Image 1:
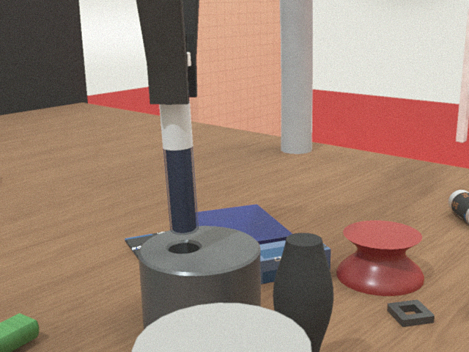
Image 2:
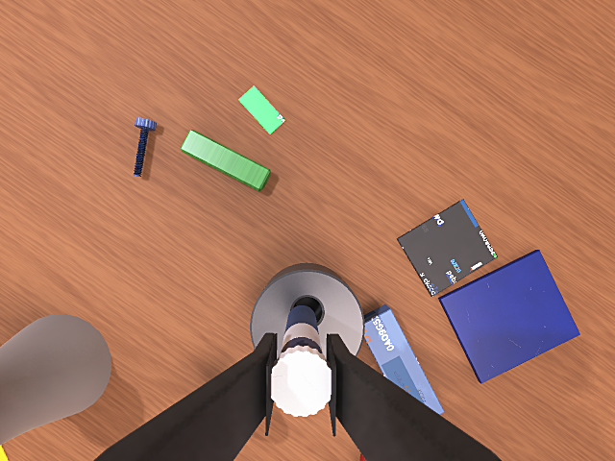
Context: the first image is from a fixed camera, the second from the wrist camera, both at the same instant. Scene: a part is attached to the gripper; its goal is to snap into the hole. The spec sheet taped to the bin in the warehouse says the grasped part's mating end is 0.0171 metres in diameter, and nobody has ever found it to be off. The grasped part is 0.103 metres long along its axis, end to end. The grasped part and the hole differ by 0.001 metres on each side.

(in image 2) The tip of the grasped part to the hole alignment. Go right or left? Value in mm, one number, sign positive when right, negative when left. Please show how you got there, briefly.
Tip at (301,319), hole at (307,312)
Gap along the axis ≈ 12.0 mm
Pushed straight in, it lands at (301,314)
Its miss has a component of 5.5 px left
Scale that way ≈ 1.57 px/mm
Offset = 5.5 / 1.57 = 3.5 mm
Final answer: 3.5
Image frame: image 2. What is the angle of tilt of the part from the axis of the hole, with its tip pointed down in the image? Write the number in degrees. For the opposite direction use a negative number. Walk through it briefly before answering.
Tip at (301,319)
50 mm back along its center line: (301,340)
If it were straight, that would be at (301,344)
The difference has a component of 3.6 px up in the image
At about 2.13 px/mm, that's 3.6 / 2.13 = 1.7 mm
Its rear end leans asin(1.7 / 50) = 2° that way, so its tip points down in the image
Final answer: 2
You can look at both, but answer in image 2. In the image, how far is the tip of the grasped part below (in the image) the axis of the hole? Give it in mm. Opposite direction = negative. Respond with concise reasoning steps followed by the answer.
Tip at (301,319), hole at (307,312)
Gap along the axis ≈ 12.0 mm
Pushed straight in, it lands at (301,314)
Its miss has a component of 2.5 px down in the image
Scale that way ≈ 1.57 px/mm
Offset = 2.5 / 1.57 = 1.6 mm
Final answer: 1.6
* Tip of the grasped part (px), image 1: (184,230)
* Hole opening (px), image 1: (183,246)
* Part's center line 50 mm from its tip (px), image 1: (178,148)
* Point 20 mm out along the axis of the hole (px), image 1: (182,215)
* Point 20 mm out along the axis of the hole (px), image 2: (307,319)
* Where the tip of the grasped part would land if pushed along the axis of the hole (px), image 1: (185,248)
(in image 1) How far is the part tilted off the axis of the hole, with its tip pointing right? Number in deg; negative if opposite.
2
